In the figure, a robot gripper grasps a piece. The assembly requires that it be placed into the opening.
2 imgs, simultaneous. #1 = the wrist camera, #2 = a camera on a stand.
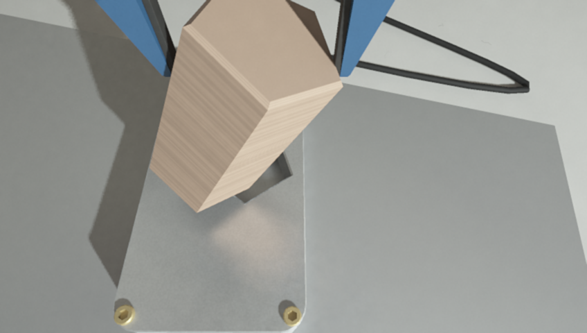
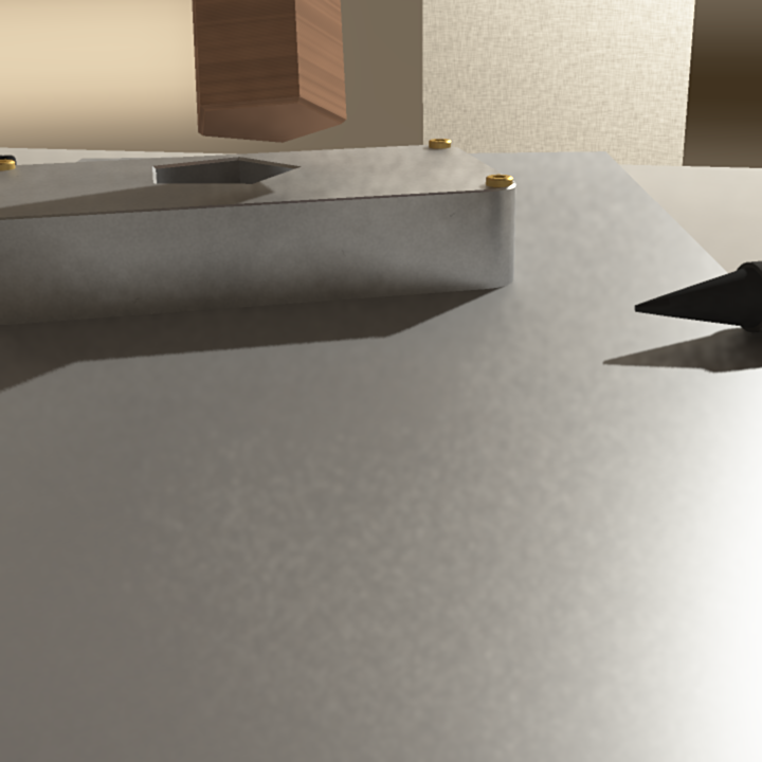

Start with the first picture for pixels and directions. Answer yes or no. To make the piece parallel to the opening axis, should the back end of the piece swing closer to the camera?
no

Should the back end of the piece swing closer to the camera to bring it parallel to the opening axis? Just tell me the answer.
no

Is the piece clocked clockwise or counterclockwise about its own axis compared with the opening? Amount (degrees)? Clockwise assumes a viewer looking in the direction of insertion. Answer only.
0°

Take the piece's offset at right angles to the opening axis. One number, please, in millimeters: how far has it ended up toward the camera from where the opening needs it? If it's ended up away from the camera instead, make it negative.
+6.2 mm

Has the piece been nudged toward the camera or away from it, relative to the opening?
Toward it

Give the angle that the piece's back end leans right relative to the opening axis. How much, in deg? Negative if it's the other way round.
21

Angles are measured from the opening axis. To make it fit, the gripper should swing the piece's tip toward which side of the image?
Right
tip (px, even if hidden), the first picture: x=203, y=165
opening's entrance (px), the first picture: x=248, y=160
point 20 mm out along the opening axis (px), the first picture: x=245, y=135
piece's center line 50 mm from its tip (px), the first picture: x=242, y=94
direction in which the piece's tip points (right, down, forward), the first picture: [-0.44, 0.41, 0.80]
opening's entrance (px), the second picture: x=220, y=170
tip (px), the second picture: x=266, y=124
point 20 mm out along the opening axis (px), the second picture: x=215, y=95
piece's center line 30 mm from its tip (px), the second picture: x=260, y=8
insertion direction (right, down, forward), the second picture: [0.01, 0.93, 0.36]
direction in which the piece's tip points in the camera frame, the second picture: [0.05, 1.00, -0.04]
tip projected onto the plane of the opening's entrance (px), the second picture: x=269, y=179
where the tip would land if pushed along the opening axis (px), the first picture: x=209, y=181
